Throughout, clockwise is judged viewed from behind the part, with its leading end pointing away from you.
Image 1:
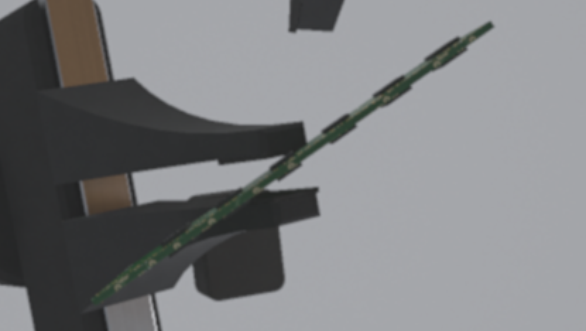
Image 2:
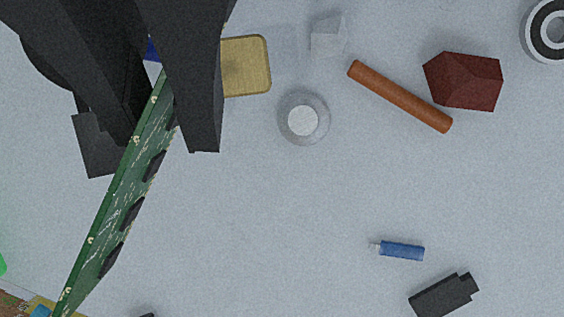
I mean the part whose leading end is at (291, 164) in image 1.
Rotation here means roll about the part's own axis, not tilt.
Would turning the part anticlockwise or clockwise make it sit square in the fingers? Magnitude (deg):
anticlockwise, 24 degrees
